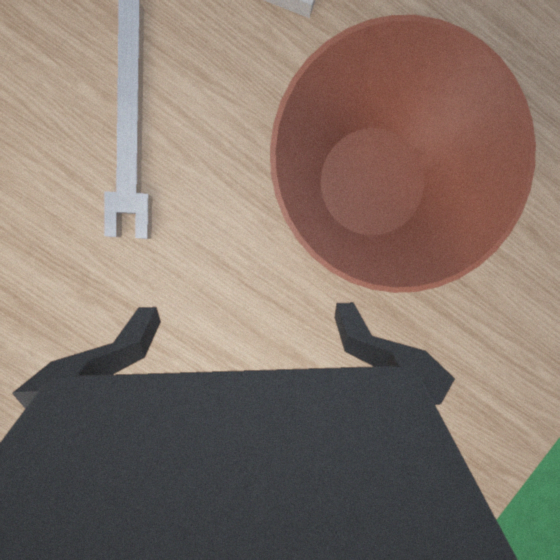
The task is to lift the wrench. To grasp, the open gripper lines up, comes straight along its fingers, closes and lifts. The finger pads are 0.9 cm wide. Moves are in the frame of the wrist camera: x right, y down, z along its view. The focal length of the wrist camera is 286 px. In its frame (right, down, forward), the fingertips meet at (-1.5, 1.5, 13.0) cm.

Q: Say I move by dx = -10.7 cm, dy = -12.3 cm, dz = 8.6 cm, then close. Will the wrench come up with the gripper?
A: Yes.
